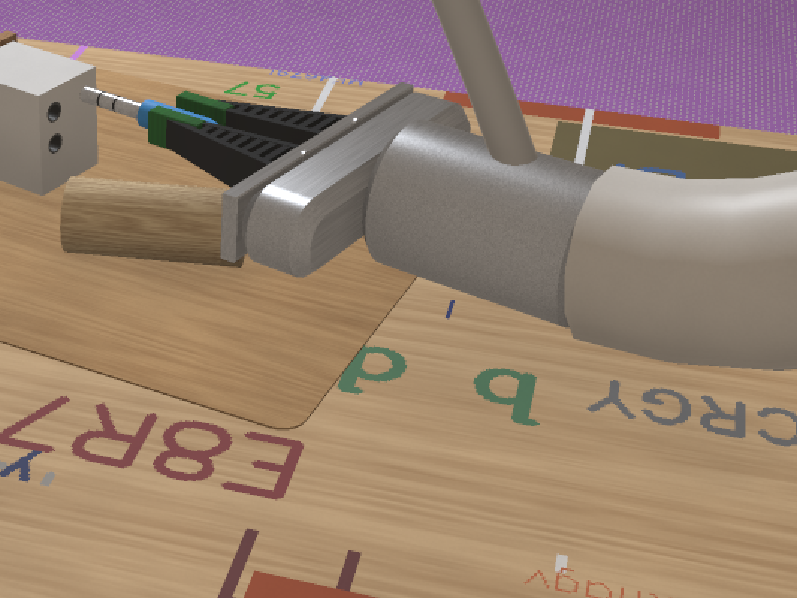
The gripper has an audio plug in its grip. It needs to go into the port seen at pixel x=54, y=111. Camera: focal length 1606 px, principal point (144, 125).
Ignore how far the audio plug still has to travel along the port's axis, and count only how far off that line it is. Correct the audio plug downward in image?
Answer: Yes
